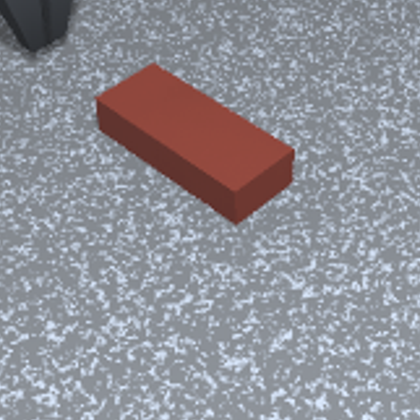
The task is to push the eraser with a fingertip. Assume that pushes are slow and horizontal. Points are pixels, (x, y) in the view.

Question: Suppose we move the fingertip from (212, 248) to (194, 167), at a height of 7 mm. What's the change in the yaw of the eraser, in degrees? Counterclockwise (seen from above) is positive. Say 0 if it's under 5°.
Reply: 19
